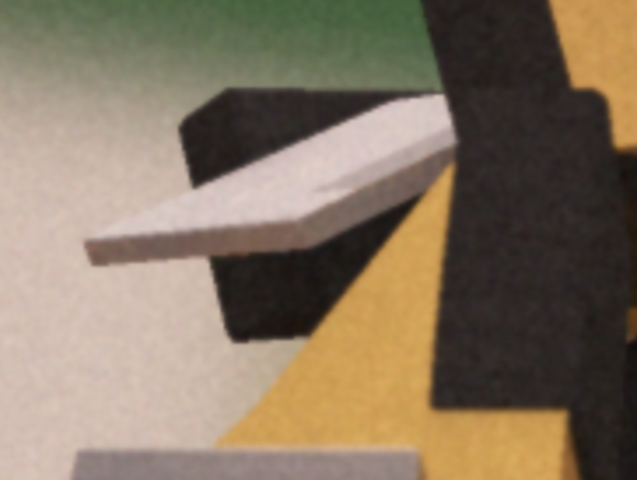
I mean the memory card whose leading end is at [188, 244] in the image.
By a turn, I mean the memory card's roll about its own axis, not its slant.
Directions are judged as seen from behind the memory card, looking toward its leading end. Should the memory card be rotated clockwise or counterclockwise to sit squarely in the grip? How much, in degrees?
clockwise, 16.3°
